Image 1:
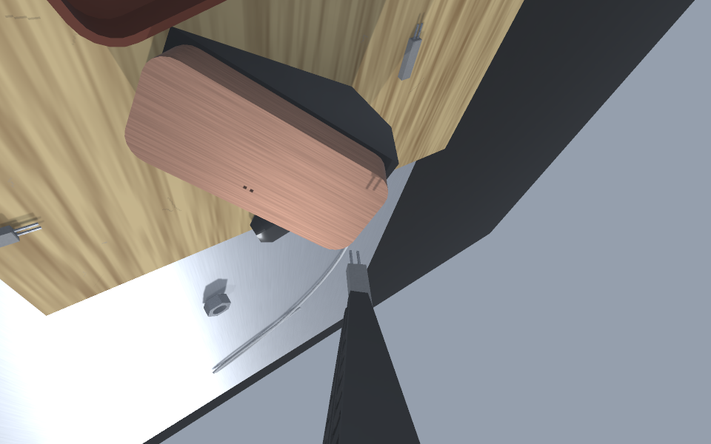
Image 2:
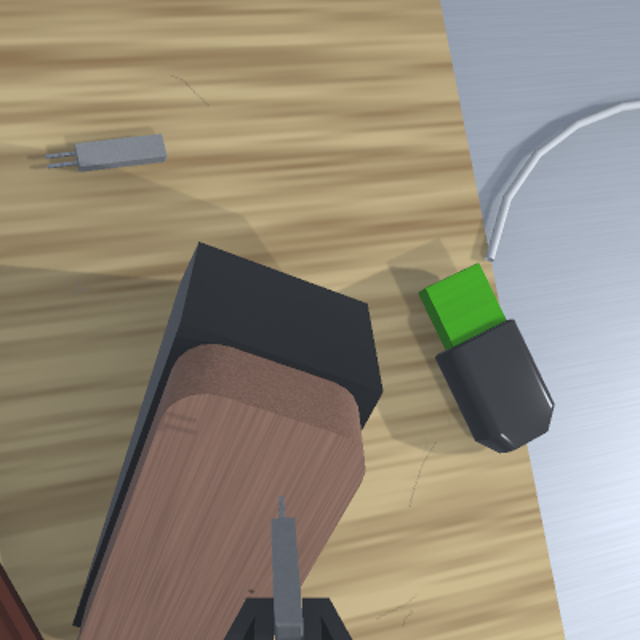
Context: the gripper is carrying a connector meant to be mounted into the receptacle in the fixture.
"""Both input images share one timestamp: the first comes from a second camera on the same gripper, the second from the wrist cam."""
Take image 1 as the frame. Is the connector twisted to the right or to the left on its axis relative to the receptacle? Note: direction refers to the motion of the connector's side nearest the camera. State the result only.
left

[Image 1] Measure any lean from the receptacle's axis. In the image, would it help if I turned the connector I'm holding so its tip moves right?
Yes

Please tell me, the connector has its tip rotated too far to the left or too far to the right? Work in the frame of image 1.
Too far to the left.

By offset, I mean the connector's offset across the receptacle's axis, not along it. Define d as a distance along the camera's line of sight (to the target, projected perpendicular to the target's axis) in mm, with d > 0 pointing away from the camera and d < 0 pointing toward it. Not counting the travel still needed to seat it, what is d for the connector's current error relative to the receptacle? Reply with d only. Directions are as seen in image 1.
4.5

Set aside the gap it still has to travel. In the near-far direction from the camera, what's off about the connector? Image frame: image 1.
It's too far from the camera.

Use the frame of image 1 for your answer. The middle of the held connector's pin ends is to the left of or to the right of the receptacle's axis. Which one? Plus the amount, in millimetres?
right, 40.3 mm

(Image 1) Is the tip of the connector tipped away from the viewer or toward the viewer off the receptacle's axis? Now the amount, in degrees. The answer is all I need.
toward, 2 degrees

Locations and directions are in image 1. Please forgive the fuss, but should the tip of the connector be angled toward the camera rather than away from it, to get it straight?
No
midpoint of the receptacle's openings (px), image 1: [248, 189]
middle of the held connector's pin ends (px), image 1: [354, 251]
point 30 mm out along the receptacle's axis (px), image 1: [224, 241]
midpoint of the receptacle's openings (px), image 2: [248, 595]
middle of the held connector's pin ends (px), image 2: [281, 504]
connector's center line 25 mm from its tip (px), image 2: [287, 613]
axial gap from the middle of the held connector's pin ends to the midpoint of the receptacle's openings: 17.2 mm
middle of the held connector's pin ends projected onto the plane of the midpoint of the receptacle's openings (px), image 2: [282, 440]
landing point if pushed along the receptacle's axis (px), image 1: [354, 221]

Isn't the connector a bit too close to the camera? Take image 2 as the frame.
Yes
